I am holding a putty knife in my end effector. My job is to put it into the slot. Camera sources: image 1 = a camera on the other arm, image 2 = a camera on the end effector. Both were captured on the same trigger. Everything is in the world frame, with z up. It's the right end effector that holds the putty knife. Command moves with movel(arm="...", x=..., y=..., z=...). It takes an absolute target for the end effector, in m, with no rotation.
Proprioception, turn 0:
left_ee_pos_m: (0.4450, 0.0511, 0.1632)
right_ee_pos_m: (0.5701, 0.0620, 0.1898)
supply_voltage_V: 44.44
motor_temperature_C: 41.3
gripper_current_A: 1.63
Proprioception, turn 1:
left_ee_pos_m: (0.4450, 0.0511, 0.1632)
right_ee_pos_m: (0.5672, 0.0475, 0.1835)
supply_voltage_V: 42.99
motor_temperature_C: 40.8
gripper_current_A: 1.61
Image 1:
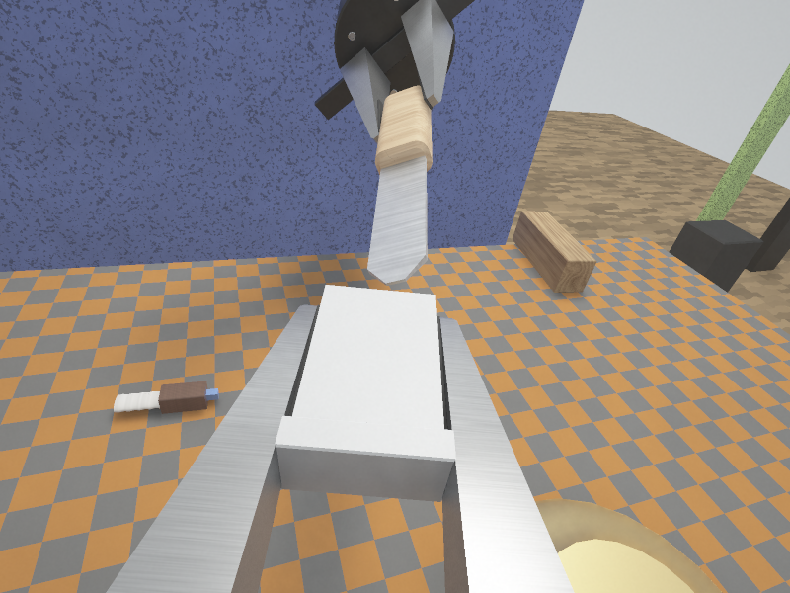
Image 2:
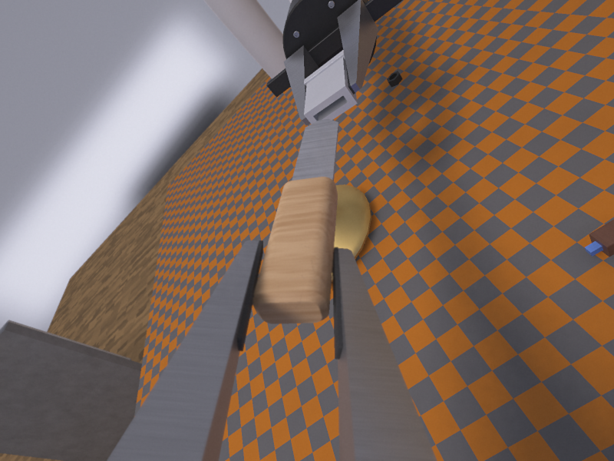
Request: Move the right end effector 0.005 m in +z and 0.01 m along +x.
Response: movel(arm="right", x=0.5772, y=0.0475, z=0.1885)
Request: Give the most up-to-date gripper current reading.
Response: 1.61 A
